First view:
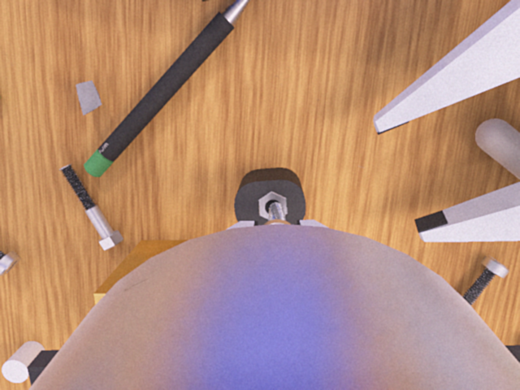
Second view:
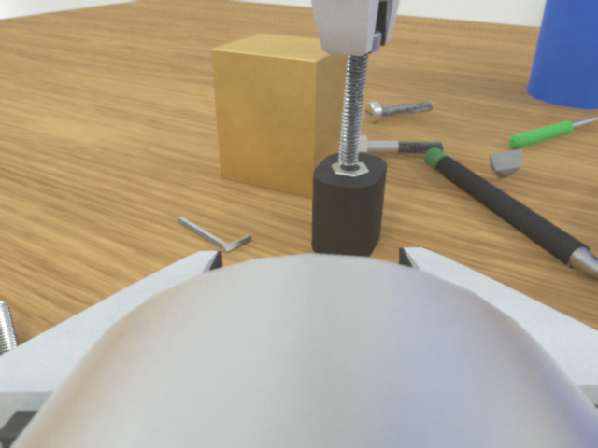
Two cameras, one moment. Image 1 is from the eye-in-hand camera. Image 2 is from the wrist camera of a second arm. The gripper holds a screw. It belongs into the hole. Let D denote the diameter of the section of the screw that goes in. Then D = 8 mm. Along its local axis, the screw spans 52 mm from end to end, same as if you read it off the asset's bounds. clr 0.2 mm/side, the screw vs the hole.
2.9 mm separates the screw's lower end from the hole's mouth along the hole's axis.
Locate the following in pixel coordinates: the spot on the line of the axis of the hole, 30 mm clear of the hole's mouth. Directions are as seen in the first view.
[272, 225]
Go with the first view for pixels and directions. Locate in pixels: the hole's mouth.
[272, 207]
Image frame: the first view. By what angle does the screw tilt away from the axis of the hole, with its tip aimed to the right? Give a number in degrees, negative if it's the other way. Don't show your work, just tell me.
0
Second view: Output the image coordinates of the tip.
[347, 162]
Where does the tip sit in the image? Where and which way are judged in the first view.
[276, 209]
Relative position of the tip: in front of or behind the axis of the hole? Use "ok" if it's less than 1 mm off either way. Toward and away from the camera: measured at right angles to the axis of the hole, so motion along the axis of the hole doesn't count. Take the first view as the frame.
ok
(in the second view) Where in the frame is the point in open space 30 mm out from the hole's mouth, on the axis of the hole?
[354, 95]
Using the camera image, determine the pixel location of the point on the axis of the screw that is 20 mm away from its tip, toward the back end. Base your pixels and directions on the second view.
[352, 115]
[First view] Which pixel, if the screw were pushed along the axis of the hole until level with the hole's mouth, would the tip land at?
[276, 208]
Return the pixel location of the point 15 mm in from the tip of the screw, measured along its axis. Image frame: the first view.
[276, 217]
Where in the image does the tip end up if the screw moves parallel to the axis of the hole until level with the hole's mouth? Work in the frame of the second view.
[347, 168]
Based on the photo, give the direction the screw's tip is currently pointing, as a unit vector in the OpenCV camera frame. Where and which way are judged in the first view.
[0.01, -0.22, 0.98]
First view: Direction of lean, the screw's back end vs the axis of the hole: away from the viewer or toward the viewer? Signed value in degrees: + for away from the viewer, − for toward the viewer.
-2
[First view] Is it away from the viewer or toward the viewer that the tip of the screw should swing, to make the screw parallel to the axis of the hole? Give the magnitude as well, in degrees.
2° toward
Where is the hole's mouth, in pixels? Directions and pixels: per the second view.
[350, 167]
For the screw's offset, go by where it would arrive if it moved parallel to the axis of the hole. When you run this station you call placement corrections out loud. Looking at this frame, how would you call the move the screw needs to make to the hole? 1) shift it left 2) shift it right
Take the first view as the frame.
1
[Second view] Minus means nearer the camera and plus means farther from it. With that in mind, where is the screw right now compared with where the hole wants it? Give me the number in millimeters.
-1.6 mm
